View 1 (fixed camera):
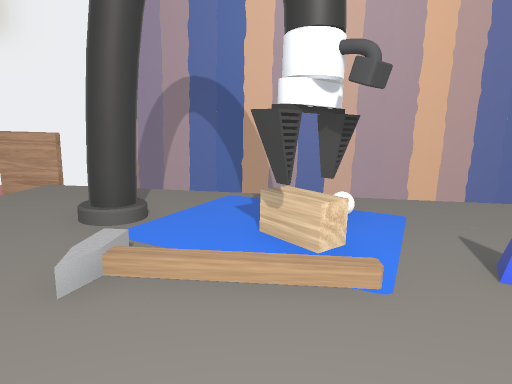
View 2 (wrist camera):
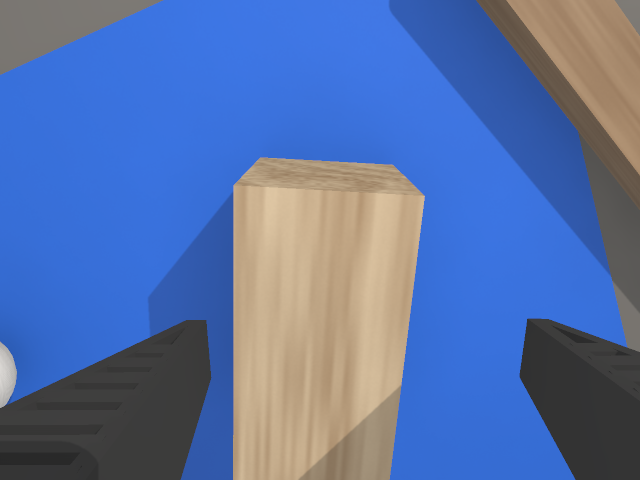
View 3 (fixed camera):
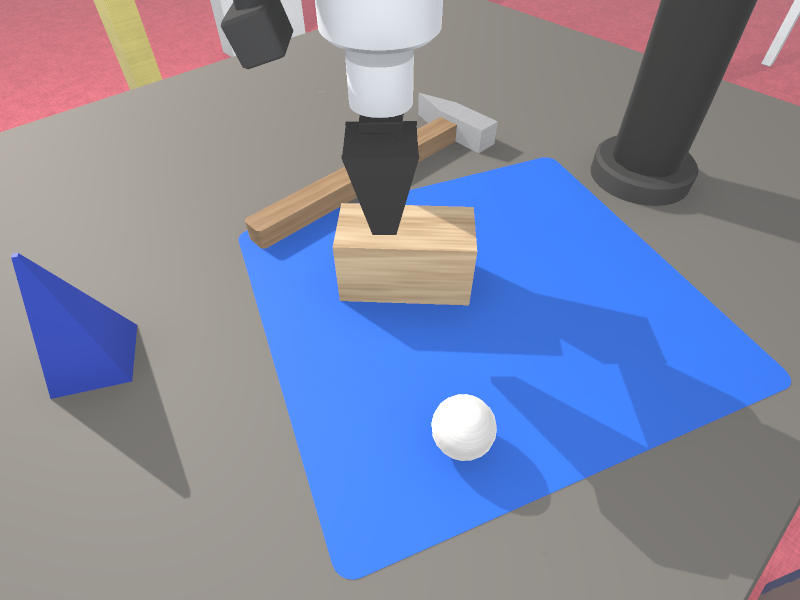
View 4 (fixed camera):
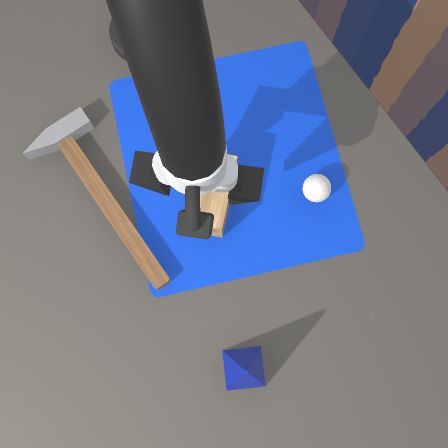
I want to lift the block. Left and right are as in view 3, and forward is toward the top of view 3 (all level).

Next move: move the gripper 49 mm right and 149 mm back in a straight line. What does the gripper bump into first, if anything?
Nothing
